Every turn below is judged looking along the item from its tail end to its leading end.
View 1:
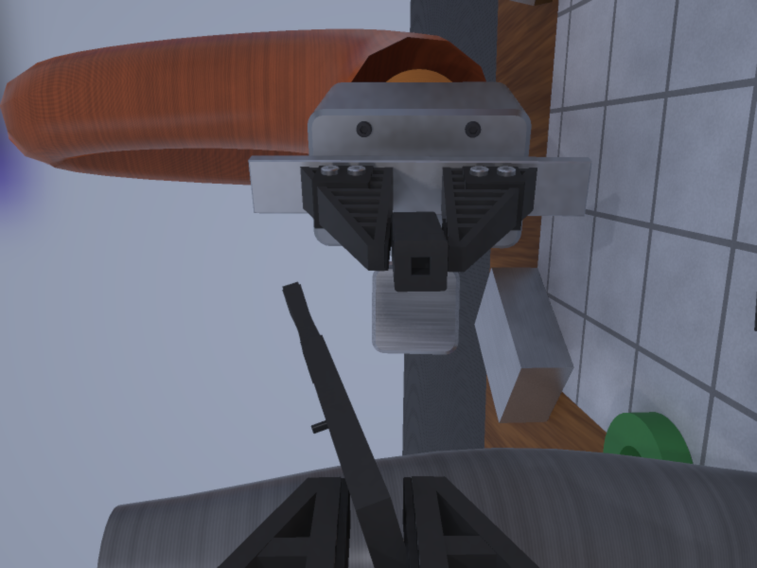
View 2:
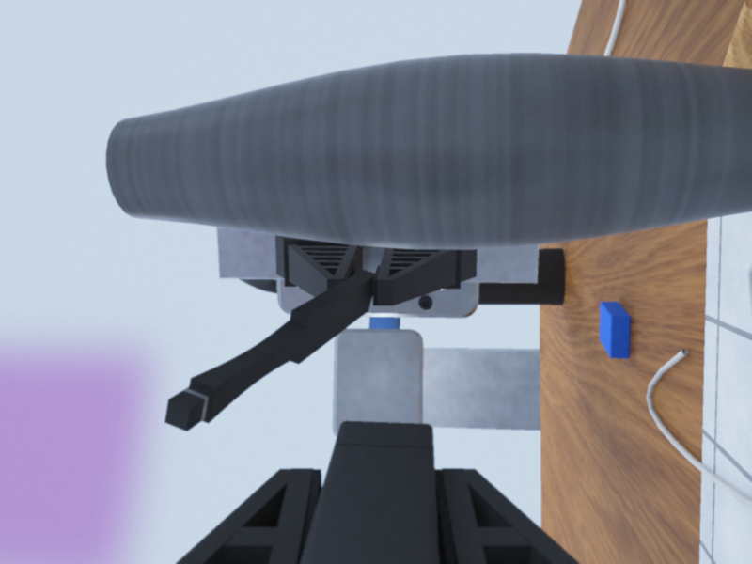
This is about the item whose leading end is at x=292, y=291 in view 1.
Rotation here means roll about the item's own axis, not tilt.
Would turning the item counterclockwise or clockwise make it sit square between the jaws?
clockwise
